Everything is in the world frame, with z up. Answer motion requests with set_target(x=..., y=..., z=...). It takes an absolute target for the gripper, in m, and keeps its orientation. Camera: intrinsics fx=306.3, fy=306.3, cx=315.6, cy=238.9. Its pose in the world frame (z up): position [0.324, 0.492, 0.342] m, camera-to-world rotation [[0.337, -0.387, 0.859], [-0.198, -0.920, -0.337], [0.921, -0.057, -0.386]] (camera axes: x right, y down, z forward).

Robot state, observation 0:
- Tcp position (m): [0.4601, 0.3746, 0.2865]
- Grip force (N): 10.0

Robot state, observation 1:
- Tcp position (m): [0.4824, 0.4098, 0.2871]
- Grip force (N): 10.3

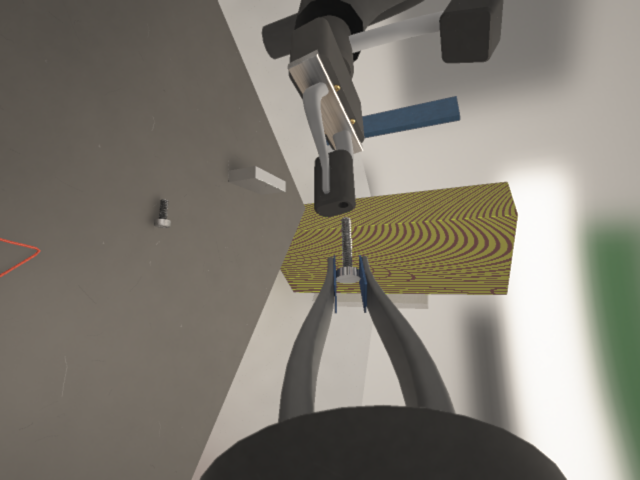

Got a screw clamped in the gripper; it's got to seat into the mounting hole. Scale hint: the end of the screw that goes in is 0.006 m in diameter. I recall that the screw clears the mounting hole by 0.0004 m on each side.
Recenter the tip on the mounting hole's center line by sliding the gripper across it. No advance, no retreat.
set_target(x=0.4800, y=0.4125, z=0.2869)

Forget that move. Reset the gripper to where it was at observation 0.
set_target(x=0.4601, y=0.3746, z=0.2865)
